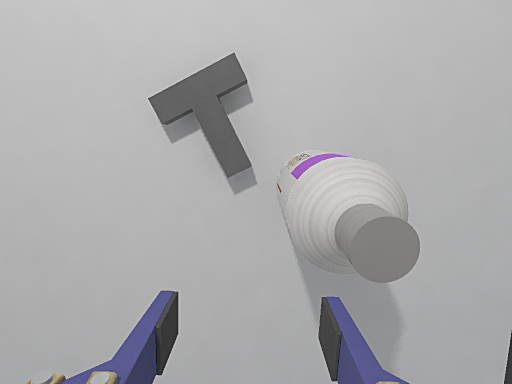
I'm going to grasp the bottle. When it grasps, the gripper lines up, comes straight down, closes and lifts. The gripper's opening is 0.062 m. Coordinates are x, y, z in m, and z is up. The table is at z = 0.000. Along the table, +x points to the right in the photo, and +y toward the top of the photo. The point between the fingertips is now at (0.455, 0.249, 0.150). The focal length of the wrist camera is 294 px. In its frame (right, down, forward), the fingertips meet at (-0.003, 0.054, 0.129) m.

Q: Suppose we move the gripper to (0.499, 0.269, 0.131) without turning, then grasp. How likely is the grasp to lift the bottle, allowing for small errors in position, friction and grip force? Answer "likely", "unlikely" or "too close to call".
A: too close to call

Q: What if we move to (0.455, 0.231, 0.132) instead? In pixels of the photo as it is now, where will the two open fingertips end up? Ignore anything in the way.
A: (189, 324) and (310, 329)

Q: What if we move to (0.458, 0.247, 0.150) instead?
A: (185, 316) and (325, 321)

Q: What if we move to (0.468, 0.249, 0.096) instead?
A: (222, 261) and (322, 264)

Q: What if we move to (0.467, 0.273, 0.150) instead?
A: (204, 261) and (350, 266)

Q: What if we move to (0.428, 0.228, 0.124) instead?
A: (143, 318) and (258, 322)

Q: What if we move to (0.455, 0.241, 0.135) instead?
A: (187, 309) and (312, 313)
